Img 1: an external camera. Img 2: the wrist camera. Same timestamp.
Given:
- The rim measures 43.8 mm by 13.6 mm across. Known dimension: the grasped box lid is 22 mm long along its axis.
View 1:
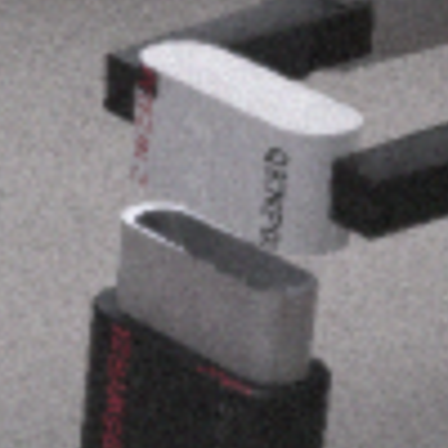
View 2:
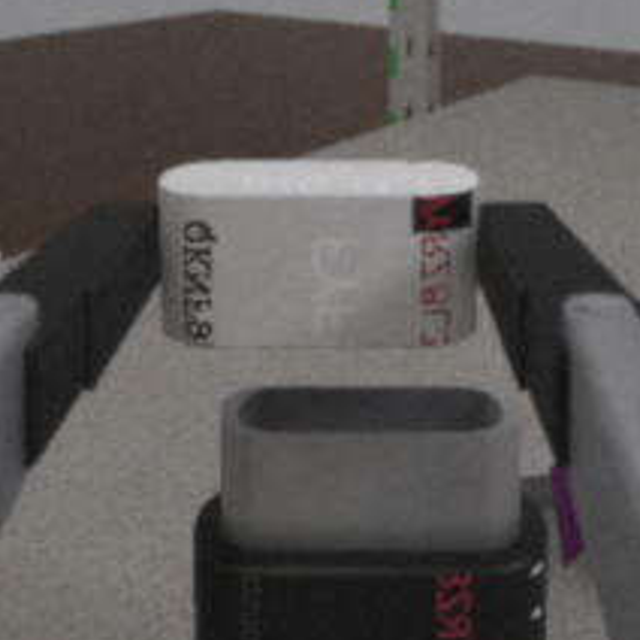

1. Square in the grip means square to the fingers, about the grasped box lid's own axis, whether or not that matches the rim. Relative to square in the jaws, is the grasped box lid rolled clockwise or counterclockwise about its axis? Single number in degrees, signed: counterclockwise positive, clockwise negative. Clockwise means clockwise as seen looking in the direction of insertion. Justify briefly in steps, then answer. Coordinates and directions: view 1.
Across its bottom, its midline runs from (200, 216) to (273, 198)
Square in the fingers, that would run from (200, 216) to (273, 198)
So it's rolled about 0°
Final answer: 0
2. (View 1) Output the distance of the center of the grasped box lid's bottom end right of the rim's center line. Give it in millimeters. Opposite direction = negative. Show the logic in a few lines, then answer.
Bottom at (237, 207), rim at (219, 248)
Gap along the axis ≈ 11.2 mm
Pushed straight on, it lands at (231, 267)
Its miss has a component of 13.8 px right
Scale that way ≈ 5.83 px/mm
Offset = 13.8 / 5.83 = 2.4 mm
Final answer: 2.4
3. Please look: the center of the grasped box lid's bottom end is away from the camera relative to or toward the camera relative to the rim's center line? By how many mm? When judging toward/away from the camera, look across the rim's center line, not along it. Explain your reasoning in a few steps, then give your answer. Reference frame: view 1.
View 1: bottom at (237, 207), rim at (219, 248)
View 2: bottom at (319, 321), rim at (370, 408)
Let g be the gap along the axis, d the offset away from view 1's camera, and s the offset to the right in view 1
s ≈ 2.4 mm
In view 1 it looks 7.3 mm out along the axis: 0.92 g + 0.38 d = 7.3
In view 2 it looks -7.5 mm across the axis (right is positive): 0.73 d - 0.68 s = -7.5
Solving: g = 11.3 mm, d = -8.0 mm
Final answer: Toward, 8.0 mm
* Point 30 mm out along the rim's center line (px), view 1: (235, 86)
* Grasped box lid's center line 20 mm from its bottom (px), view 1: (248, 97)
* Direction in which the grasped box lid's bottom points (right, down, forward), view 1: [-0.04, 0.92, 0.40]
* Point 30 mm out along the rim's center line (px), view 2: (370, 206)
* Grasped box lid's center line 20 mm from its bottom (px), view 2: (319, 189)
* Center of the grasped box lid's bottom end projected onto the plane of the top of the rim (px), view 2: (320, 394)
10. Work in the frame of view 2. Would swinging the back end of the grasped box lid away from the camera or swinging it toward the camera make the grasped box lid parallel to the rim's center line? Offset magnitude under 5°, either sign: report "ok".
ok
